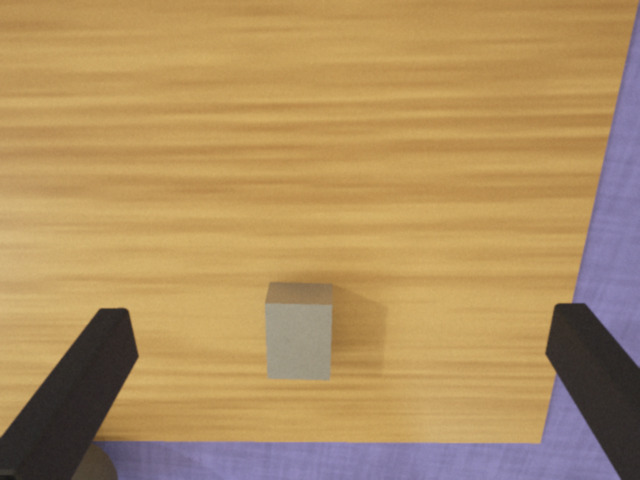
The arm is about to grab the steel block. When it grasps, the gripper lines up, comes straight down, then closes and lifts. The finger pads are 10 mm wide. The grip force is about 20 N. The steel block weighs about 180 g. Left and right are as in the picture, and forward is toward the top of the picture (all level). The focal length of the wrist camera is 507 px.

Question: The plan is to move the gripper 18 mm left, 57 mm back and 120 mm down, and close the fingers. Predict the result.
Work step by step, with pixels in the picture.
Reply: Open fingertips: [206, 282] and [388, 280]
Their height above the table: 3 mm
Way in: clear.
The fingers overlap it by 16 mm from their tips.
Width at the pads: 29 mm
Once gripped, the pads press on it head-on.
Weight: about 180 g
Center of mass: [299, 331], 21 mm horizontally from the middle of where it's gripped
The pads can hold that.
Answer: It's held firmly, and lifts cleanly.

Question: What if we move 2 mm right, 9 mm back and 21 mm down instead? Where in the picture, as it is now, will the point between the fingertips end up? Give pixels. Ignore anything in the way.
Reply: [347, 311]

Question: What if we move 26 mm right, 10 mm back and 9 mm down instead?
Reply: [449, 345]

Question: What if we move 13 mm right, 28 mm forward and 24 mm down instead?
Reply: [396, 167]

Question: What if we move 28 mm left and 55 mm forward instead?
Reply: [170, 42]
